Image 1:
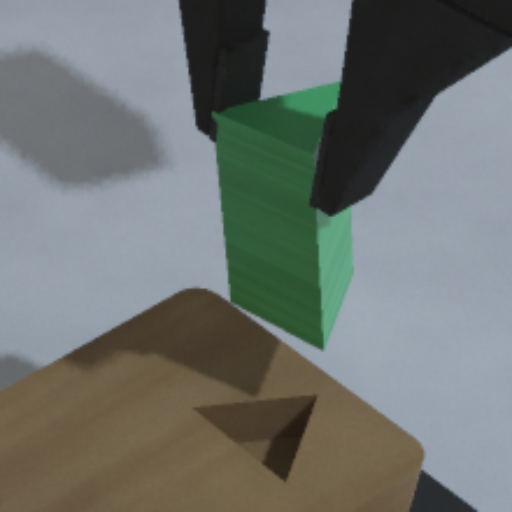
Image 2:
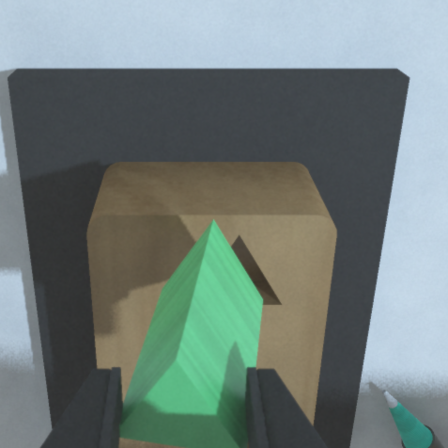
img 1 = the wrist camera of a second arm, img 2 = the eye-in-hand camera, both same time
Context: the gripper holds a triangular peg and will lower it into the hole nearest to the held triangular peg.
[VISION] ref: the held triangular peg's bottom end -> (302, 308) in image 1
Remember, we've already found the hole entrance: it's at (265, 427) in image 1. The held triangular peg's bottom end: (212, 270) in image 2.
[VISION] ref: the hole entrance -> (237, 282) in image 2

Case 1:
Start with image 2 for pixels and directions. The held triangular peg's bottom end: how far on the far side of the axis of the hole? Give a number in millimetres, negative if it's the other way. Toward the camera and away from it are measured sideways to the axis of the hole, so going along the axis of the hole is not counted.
-16.2
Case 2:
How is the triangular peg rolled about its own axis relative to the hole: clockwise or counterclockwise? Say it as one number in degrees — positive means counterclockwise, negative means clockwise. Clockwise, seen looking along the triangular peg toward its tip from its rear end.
0.0
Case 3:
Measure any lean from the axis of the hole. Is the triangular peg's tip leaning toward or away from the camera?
It's leaning toward the camera.
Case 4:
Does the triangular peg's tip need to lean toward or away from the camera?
It needs to lean away from the camera.
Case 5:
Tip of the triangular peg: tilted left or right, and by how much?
Right by 11.0°
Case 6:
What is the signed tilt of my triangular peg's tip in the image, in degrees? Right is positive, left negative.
11.0°
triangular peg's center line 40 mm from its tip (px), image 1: (291, 138)
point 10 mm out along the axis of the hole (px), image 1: (271, 392)
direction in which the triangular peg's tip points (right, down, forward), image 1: [0.21, 0.74, 0.64]
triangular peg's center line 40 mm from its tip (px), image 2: (182, 397)
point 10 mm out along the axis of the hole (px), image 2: (240, 303)
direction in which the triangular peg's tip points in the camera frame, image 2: [0.18, -0.49, 0.85]
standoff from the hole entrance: 18.0 mm
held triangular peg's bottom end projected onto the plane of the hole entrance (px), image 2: (209, 234)
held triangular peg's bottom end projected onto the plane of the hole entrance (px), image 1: (289, 373)
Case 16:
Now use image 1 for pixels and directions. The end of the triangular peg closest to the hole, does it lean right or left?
It leans right.
